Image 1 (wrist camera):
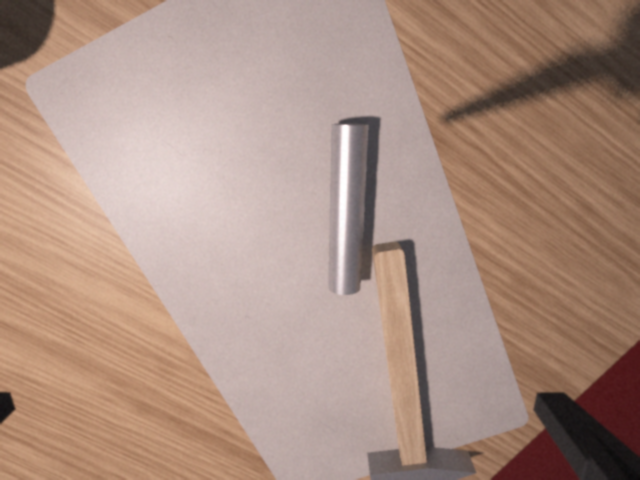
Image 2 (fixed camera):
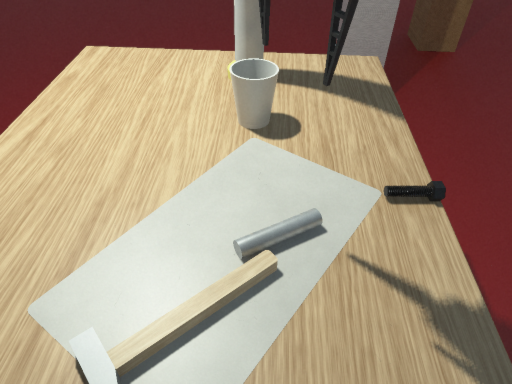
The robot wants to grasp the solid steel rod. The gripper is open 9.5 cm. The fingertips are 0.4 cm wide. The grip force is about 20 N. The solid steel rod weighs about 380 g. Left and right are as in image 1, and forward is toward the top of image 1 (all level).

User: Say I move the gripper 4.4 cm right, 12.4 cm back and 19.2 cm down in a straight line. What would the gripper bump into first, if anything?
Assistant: Nothing
